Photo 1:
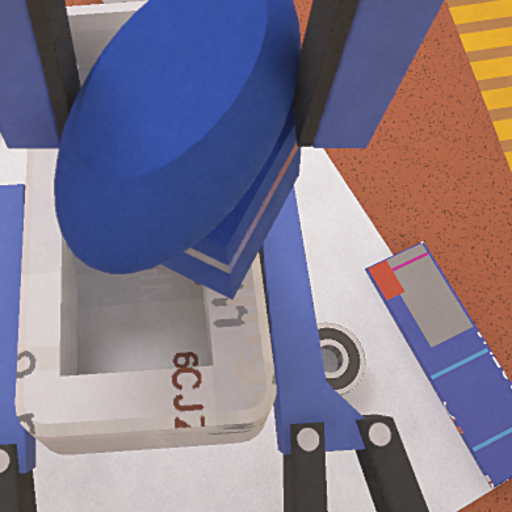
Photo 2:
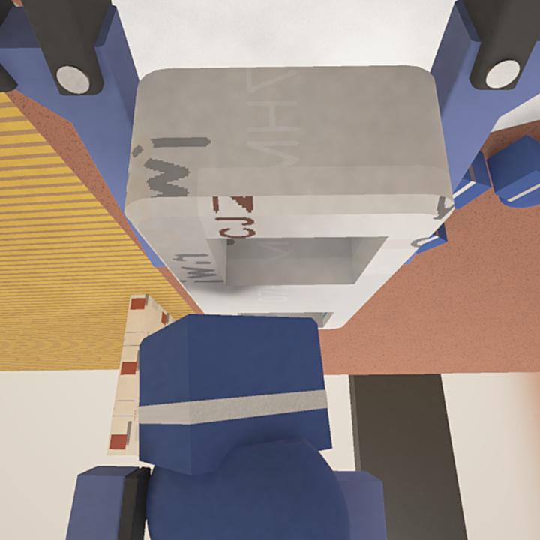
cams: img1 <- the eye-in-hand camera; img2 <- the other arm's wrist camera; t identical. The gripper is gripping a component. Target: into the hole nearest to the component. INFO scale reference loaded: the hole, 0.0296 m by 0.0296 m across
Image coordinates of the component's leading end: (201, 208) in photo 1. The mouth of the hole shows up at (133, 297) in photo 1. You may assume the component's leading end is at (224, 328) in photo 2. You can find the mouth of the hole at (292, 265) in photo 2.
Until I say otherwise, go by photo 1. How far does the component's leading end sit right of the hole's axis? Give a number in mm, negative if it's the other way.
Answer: 15.3
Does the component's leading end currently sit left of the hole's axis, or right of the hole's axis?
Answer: Right
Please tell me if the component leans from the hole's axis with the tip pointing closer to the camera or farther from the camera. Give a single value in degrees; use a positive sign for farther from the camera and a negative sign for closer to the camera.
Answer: -0.5
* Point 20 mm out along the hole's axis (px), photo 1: (124, 258)
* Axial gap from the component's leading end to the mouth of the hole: 9.9 mm
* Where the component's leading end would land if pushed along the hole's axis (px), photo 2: (225, 284)
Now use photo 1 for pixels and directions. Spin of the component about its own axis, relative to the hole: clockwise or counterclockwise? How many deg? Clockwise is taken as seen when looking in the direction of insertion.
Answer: Clockwise, 33.0 degrees
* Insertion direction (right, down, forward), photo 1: [0.04, 0.51, 0.86]
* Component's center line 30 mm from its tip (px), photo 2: (232, 477)
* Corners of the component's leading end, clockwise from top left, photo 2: (143, 338), (189, 313), (312, 317), (247, 338)
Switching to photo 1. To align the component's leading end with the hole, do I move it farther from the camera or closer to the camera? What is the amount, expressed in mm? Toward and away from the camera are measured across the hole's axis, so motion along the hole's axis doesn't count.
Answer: Closer, 13.3 mm
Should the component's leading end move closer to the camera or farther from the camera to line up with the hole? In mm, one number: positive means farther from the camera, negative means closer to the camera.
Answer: -13.3
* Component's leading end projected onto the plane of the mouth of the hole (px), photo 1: (201, 228)
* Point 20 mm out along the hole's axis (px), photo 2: (295, 370)
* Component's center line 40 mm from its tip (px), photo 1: (180, 91)
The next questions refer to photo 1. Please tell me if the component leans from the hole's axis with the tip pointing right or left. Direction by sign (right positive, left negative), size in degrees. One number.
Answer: 4.3
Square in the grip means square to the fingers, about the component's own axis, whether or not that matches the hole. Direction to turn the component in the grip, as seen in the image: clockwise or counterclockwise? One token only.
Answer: counterclockwise
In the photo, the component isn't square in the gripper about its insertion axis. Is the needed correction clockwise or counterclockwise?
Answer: Counterclockwise
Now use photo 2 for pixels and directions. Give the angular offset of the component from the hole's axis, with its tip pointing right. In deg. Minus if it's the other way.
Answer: -4.4
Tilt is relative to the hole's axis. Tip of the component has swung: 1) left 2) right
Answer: 1
